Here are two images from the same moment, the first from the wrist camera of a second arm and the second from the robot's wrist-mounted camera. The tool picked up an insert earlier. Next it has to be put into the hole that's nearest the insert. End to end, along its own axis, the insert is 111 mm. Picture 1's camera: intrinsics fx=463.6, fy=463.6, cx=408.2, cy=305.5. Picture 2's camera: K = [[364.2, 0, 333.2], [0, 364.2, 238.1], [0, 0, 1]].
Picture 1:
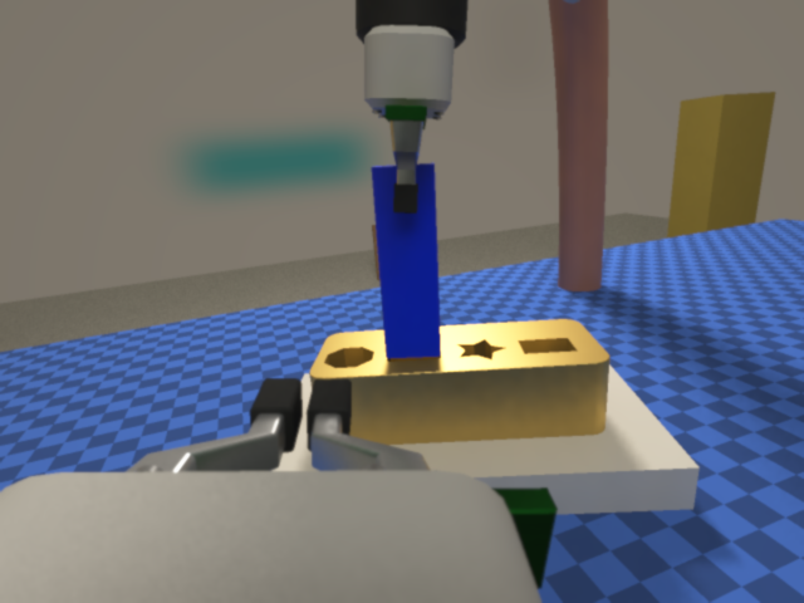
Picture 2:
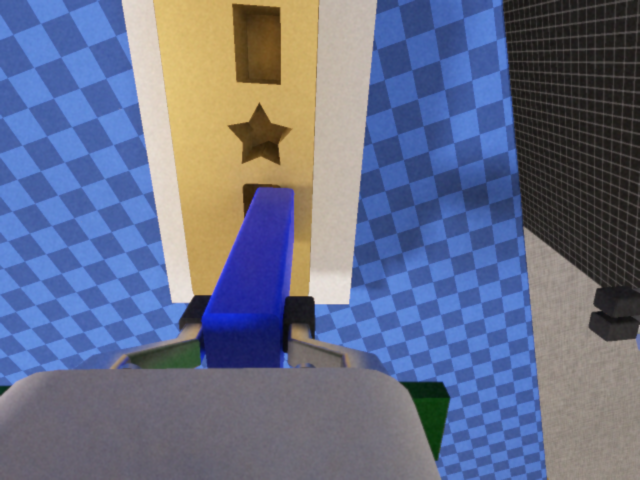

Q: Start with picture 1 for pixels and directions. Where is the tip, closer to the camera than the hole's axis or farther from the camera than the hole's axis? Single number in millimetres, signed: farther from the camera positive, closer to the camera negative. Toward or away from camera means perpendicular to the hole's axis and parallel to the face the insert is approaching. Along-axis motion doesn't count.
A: -7.8

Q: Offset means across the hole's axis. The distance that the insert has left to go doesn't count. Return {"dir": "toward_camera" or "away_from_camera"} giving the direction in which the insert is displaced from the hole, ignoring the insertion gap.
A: {"dir": "toward_camera"}
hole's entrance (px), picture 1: (414, 353)
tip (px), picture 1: (413, 350)
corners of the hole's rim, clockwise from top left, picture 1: (388, 348), (440, 345), (441, 358), (386, 361)
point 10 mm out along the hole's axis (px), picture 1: (413, 339)
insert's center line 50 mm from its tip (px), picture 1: (409, 273)
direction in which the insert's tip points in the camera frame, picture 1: [0.05, 0.95, 0.32]
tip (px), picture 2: (275, 217)
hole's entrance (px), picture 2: (262, 213)
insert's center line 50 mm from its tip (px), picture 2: (266, 259)
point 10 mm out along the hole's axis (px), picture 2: (260, 220)
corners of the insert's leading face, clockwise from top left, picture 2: (256, 187), (294, 188), (293, 245), (258, 244)
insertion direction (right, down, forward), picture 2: [-0.06, -0.44, 0.90]
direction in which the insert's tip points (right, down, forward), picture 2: [-0.06, -0.42, 0.90]
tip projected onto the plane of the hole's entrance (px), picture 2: (276, 213)
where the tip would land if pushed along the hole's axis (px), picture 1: (414, 358)

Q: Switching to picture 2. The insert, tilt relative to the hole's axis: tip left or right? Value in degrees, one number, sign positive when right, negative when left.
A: 0.3

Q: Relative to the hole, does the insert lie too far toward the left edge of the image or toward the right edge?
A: It lies too far toward the right edge.

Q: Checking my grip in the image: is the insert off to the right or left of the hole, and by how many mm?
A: Right, 7.6 mm
